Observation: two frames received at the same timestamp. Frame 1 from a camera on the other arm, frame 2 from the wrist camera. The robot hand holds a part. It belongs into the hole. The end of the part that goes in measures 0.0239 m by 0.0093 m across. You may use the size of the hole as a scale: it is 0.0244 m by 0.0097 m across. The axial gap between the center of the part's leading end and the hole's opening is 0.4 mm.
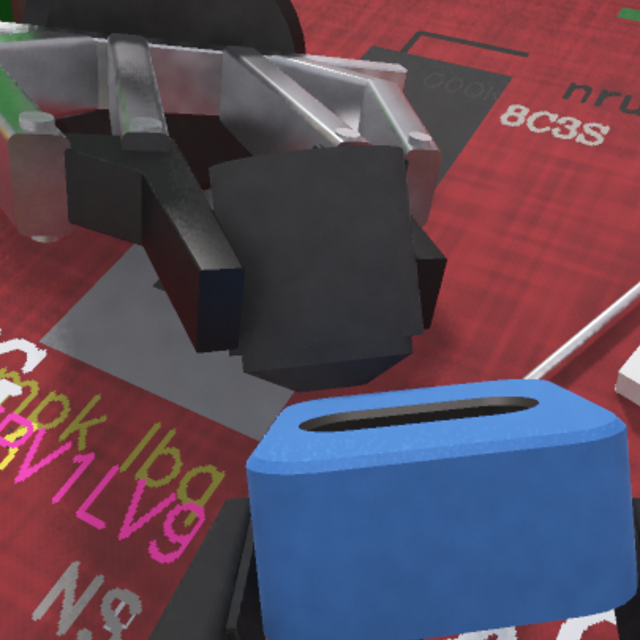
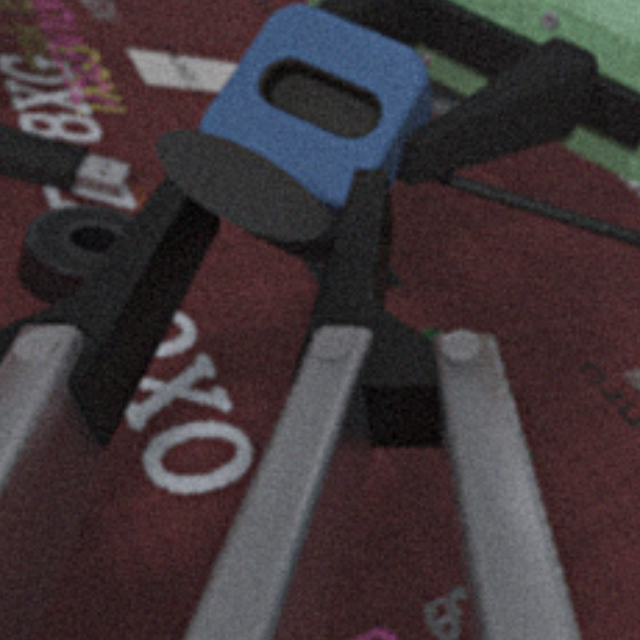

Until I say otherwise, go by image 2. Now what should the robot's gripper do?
Swing the part's tail end 4.7° toward the top of the picture, pivoting on its leading end. Roll it 4.5° anticlockwise, as seen from its tail end. Move the part 26.7 mm toward the top of the picture. Then guide it straight in.
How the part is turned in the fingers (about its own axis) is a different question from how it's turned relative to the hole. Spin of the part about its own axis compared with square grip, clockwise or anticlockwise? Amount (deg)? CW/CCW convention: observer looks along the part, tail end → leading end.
28.8° clockwise
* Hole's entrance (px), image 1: (420, 412)
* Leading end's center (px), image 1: (332, 388)
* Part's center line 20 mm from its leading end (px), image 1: (316, 247)
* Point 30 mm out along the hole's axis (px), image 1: (394, 132)
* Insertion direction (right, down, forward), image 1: [0.09, 0.99, 0.06]
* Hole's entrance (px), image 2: (320, 97)
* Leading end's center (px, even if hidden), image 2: (302, 229)
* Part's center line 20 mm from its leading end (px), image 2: (267, 204)
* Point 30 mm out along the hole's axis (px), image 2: (277, 13)
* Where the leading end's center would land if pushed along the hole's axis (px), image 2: (302, 229)
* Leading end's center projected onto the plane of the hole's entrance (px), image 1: (332, 390)
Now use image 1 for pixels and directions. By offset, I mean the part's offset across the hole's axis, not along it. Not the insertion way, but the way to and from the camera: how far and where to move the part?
24.6 mm closer to the camera
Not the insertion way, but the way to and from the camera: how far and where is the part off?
24.6 mm too far from the camera
